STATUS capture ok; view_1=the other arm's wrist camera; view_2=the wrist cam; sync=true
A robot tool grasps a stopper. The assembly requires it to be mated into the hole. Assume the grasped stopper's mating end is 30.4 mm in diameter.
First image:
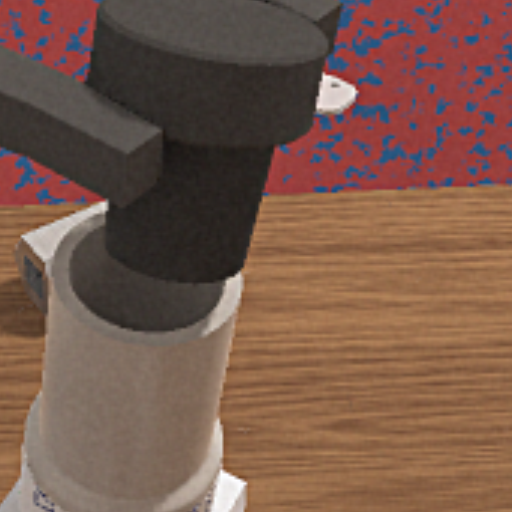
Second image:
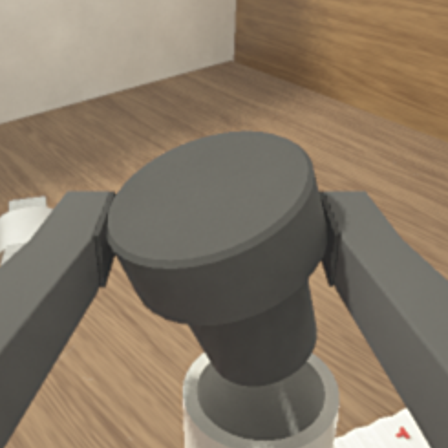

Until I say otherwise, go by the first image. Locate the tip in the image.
(174, 249)
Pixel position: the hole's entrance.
(147, 272)
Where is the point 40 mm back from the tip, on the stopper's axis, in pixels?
(208, 52)
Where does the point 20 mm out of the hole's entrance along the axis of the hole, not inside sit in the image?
(157, 198)
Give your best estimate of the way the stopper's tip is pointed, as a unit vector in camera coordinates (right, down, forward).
[-0.15, 0.94, 0.31]
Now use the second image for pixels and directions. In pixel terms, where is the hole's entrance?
(260, 387)
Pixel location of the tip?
(261, 337)
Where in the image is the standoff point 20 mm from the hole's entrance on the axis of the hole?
(263, 322)
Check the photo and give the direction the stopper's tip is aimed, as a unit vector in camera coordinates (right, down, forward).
[0.26, 0.77, 0.58]
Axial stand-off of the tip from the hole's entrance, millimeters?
10.8 mm
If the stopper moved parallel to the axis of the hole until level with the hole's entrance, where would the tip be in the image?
(260, 371)
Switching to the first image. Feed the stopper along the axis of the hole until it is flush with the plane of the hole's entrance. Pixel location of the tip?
(168, 288)
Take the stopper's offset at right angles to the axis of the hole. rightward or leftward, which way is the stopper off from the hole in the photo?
rightward
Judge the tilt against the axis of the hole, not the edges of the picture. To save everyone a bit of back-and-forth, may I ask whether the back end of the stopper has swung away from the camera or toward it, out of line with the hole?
Away
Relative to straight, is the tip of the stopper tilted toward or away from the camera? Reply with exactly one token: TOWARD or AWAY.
TOWARD
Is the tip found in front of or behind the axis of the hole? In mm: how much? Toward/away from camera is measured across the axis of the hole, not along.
in front, 3.4 mm
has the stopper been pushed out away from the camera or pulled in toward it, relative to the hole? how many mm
pulled in toward the camera, 3.4 mm
